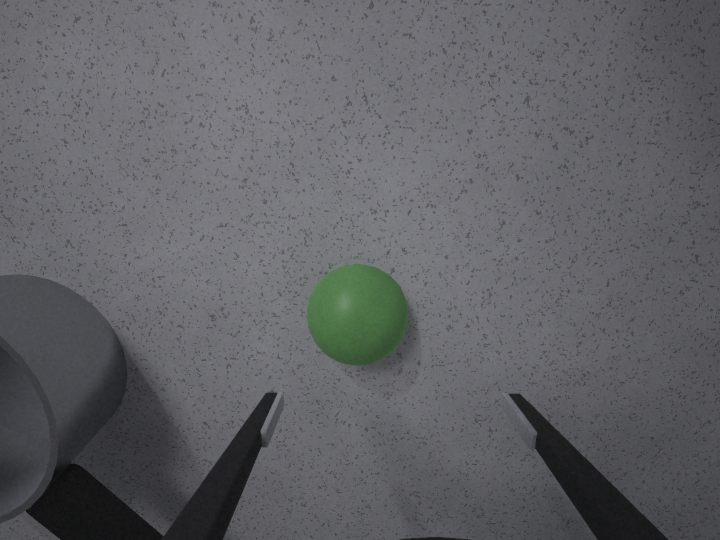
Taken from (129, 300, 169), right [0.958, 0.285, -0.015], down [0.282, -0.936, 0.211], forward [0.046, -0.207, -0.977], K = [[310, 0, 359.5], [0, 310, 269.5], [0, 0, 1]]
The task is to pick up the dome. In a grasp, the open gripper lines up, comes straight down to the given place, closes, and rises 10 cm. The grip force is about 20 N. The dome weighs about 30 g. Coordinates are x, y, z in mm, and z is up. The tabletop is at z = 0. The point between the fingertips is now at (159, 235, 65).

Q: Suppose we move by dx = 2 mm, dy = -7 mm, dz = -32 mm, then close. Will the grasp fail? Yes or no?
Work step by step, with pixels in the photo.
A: Open fingertips: (301, 369) and (469, 370)
Their height above the table: 33 mm
Way in: clear.
Between the pads: nothing. They close 8 mm short of it.
Answer: Yes
